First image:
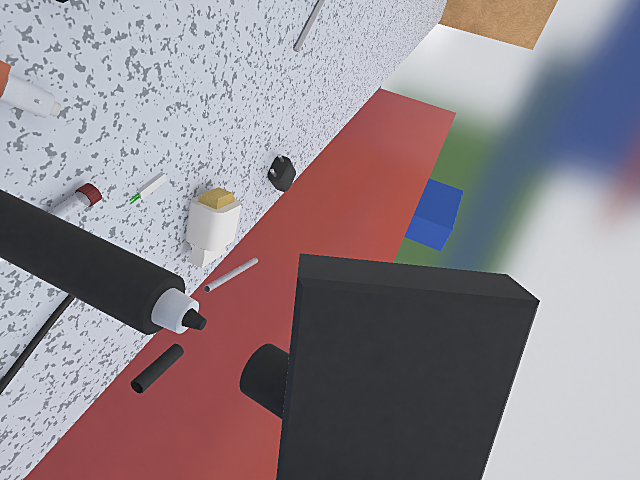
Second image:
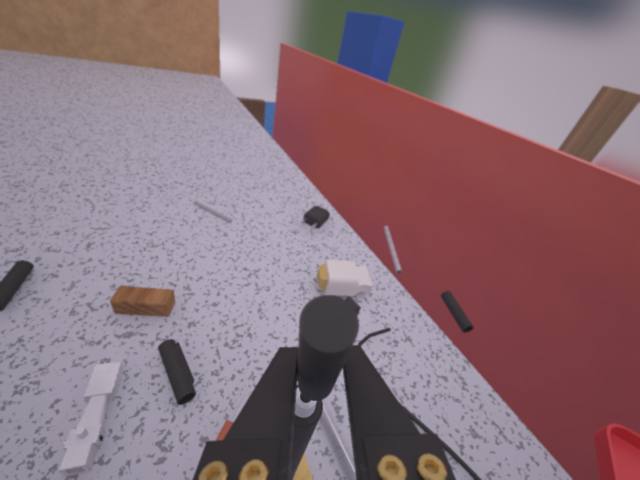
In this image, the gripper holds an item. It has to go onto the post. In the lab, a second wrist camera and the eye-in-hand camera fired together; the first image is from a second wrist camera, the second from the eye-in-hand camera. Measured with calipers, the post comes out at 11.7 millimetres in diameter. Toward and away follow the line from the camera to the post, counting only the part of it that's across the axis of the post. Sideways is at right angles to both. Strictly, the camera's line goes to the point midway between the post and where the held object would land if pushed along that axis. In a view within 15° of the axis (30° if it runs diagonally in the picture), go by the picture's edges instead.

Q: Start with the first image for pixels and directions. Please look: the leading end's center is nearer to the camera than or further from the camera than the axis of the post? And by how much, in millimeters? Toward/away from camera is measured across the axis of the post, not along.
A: nearer, 4.4 mm
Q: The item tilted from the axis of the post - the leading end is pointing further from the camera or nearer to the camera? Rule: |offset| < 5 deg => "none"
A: further
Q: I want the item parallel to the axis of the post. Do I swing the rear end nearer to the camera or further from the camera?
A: further
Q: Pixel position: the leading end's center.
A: (257, 367)
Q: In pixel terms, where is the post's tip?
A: (203, 324)
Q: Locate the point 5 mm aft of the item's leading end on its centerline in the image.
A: (271, 376)
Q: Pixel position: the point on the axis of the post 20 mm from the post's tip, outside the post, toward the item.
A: (262, 354)
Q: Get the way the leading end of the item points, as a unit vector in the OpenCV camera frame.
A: [-0.84, -0.33, 0.44]
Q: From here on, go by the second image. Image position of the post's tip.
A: (307, 390)
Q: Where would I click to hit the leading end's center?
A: (315, 380)
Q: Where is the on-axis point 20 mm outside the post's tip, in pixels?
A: (315, 367)
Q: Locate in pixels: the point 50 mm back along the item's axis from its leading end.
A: (327, 329)
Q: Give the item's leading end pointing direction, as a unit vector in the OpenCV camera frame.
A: [-0.07, 0.64, 0.77]
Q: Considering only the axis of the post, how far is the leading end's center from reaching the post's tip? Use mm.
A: 21.4 mm
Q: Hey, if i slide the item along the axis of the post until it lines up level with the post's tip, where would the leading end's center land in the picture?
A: (307, 404)
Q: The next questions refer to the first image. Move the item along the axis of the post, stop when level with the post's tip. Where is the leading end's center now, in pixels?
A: (191, 333)
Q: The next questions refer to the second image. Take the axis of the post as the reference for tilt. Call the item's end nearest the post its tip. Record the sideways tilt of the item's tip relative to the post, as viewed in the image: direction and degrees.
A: Right, 2°
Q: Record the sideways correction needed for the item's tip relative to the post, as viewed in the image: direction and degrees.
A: Left, 2°
